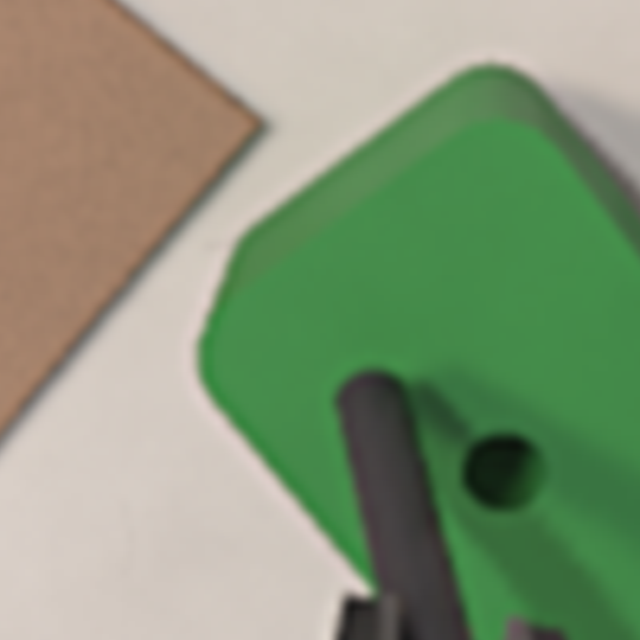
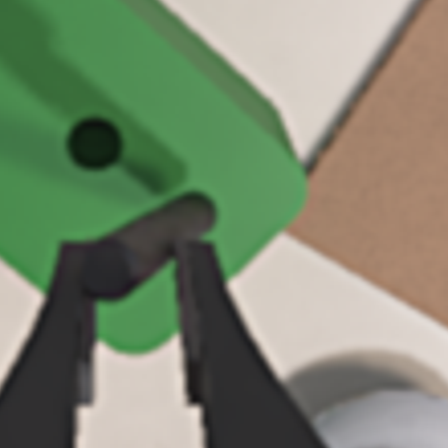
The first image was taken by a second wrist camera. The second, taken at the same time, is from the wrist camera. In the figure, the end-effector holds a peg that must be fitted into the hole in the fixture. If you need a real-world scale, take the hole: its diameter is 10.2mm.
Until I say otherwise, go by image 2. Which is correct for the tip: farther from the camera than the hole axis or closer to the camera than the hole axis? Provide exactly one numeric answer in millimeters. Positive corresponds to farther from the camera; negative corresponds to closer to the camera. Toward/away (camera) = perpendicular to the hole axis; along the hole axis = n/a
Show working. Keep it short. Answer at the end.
Image 2: tip at [194, 213], hole at [94, 144]
Image 1: tip at [370, 393], hole at [503, 472]
Let g be the gap along the axis, d the offset away from image 2's camera, and s the offset to the right in image 2
s ≈ 16.7 mm
In image 2 it looks 10.6 mm out along the axis: 0.3 g + 0.95 d - 0.11 s = 10.6
In image 1 it looks -9.7 mm out along the axis: 0.36 g - 0.91 d - 0.19 s = -9.7
Solving: g = 8.3 mm, d = 10.5 mm
Answer: +10.5
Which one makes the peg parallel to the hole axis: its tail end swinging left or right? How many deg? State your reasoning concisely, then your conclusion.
Tip at [194, 213]
50 mm back along its center line: [133, 253]
If it were straight, that would be at [213, 343]
The difference has a component of 75.7 px left
At about 7.43 px/mm, that's 75.7 / 7.43 = 10.2 mm
Its tail end leans asin(10.2 / 50) = 12° that way, so its tip points right
Answer: right, 12°
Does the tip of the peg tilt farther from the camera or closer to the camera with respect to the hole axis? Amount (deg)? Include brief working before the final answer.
Tip at [194, 213]
50 mm back along its center line: [133, 253]
If it were straight, that would be at [213, 343]
The difference has a component of 85.2 px closer to the camera
At about 6.78 px/mm, that's 85.2 / 6.78 = 12.6 mm
Its tail end leans asin(12.6 / 50) = 15° that way, so its tip points farther from the camera
Answer: farther, 15°
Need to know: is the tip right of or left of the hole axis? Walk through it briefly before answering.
Tip at [194, 213], hole at [94, 144]
Gap along the axis ≈ 8.5 mm
Pushed straight in, it lands at [192, 196]
Its miss has a component of 95.5 px right
Scale that way ≈ 5.73 px/mm
Offset = 95.5 / 5.73 = 16.7 mm
Answer: right
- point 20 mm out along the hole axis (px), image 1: [508, 539]
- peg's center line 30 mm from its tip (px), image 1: [412, 565]
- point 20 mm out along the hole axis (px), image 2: [92, 182]
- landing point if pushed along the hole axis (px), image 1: [372, 369]
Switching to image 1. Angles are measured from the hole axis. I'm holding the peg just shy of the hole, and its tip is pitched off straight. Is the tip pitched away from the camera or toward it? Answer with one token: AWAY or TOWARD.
TOWARD
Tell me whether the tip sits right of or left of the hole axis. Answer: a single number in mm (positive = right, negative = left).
-15.3
